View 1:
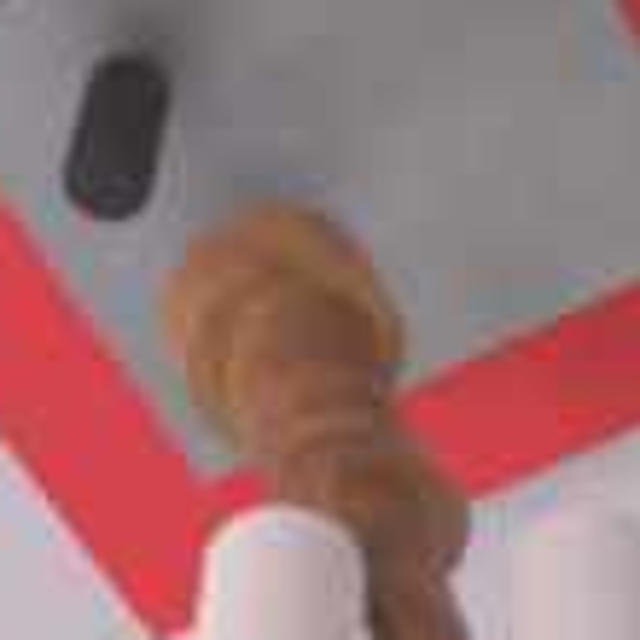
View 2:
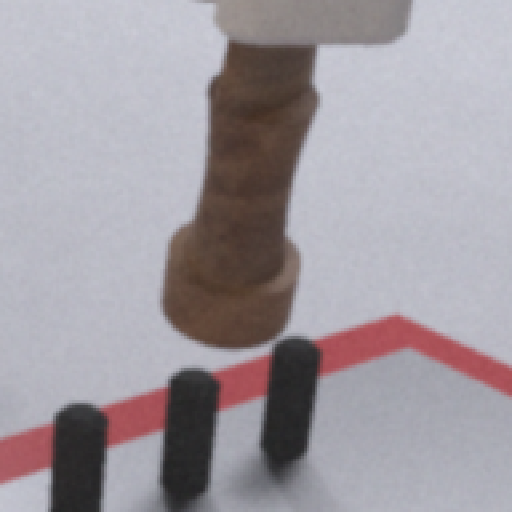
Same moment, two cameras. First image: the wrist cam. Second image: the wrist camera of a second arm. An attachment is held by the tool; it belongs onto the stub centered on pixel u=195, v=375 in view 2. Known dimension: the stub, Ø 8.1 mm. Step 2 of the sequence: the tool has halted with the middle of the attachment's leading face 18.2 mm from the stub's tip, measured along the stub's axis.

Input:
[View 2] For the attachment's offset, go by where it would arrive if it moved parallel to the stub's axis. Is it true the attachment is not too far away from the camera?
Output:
Yes
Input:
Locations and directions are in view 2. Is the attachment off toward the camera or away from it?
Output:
toward
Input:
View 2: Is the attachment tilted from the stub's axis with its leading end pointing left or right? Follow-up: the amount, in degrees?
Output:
left, 2.8 degrees
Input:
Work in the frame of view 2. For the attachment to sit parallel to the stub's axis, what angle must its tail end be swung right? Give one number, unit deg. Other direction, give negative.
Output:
-2.8
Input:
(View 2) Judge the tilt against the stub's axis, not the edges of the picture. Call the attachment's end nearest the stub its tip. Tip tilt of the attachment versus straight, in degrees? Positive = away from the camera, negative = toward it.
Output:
+15.7°
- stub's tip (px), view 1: (105, 188)
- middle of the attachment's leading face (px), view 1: (271, 302)
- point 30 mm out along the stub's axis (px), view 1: (63, 362)
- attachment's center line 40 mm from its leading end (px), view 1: (400, 590)
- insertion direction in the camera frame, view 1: [0.00, -0.59, 0.81]
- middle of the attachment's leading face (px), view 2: (224, 308)
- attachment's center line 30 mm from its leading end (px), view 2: (258, 123)
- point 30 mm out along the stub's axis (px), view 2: (215, 189)
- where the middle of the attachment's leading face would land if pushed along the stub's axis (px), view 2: (211, 424)
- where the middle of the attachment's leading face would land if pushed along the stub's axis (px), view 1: (282, 201)
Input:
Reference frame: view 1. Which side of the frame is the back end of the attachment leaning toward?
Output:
Right
